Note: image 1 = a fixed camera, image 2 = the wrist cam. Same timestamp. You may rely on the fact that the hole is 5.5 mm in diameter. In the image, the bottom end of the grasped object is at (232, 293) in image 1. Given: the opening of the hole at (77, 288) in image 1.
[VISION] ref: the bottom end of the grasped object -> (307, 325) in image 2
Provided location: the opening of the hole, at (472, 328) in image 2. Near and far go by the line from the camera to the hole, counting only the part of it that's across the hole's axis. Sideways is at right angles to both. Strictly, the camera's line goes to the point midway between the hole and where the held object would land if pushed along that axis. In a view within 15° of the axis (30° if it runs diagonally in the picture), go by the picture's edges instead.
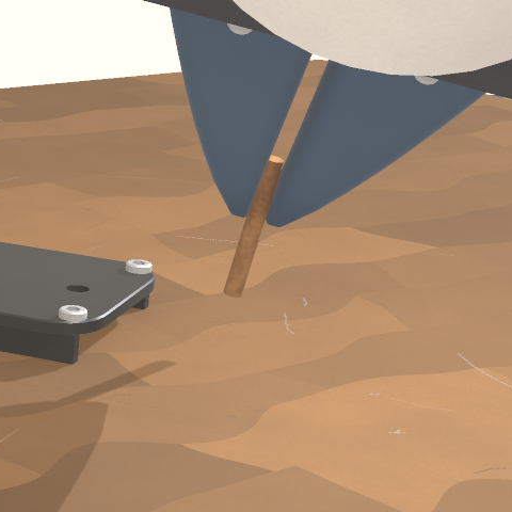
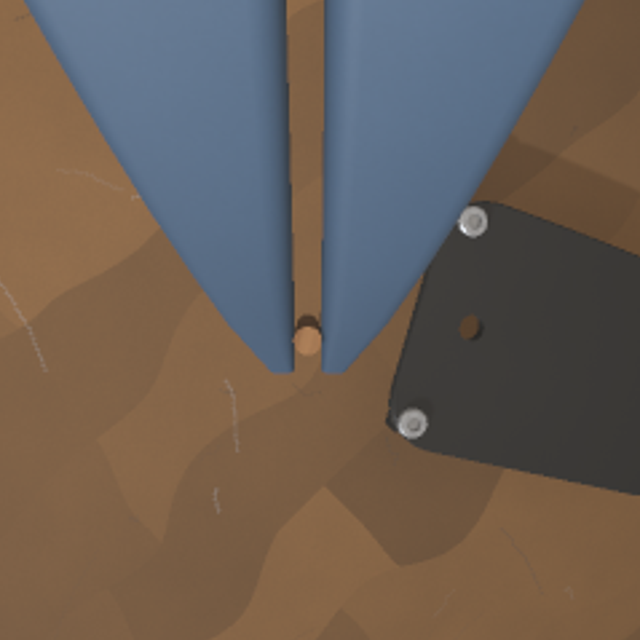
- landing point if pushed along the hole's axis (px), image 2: (305, 323)
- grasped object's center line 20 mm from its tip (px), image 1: (257, 212)
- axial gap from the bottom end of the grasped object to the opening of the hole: 2.5 mm
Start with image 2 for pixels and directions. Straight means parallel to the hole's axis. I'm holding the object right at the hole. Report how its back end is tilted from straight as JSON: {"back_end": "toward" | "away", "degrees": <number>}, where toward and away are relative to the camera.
{"back_end": "toward", "degrees": 13}
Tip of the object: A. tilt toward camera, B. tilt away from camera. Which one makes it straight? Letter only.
A
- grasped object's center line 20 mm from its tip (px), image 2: (307, 333)
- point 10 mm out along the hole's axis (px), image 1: (80, 246)
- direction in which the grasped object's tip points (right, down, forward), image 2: [0.02, -0.20, 0.98]
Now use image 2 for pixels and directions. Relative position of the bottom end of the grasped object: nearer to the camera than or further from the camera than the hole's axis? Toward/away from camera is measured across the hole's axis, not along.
nearer
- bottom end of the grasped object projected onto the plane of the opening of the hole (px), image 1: (231, 304)
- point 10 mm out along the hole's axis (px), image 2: (492, 337)
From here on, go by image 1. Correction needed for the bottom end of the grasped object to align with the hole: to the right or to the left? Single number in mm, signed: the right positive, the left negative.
-34.7
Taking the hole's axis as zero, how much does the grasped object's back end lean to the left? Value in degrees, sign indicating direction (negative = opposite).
-11
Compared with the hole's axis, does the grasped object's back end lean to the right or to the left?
right
